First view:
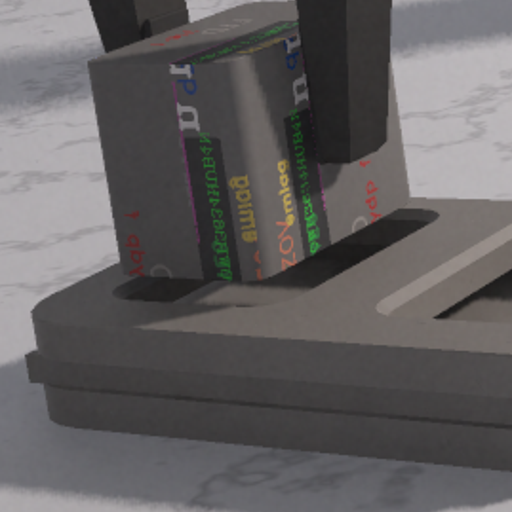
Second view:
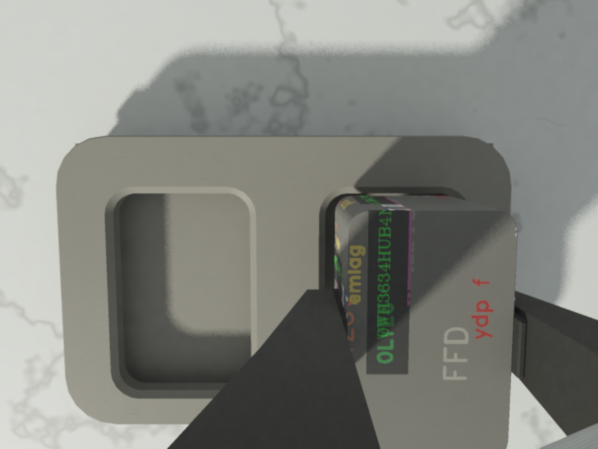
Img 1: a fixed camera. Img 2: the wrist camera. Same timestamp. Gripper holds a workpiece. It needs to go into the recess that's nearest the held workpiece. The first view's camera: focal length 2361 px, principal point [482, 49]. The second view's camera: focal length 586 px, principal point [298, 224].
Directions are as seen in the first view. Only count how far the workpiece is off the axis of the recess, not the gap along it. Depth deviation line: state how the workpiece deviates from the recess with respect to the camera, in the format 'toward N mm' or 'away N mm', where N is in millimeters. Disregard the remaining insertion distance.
toward 1 mm

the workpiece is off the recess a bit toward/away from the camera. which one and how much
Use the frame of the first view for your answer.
toward, 1 mm

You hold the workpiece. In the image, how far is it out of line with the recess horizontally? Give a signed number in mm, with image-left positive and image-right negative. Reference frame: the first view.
+1 mm
